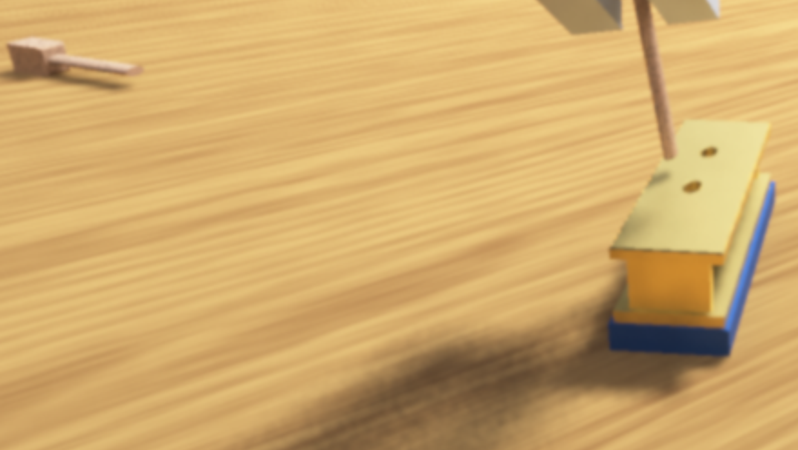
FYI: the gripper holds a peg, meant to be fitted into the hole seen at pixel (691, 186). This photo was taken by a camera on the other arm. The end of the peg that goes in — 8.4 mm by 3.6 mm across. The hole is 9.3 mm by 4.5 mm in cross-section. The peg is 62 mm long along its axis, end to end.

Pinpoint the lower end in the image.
(671,155)
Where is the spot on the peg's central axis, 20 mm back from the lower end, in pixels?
(656,80)
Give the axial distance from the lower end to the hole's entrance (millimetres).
4.7
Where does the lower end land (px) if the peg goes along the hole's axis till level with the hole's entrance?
(671,172)
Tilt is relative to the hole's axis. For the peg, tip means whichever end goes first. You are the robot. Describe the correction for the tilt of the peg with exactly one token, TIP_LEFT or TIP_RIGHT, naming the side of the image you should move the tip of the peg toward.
TIP_LEFT
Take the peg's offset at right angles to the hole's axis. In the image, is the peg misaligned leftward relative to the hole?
Yes
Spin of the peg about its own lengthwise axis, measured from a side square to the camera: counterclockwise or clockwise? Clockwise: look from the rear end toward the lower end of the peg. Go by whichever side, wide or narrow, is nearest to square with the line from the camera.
clockwise
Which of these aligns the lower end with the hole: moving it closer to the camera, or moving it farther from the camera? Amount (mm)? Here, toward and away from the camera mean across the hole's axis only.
11.3 mm closer
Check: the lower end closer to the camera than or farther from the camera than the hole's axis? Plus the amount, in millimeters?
11.3 mm farther
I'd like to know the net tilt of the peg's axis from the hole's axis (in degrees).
9
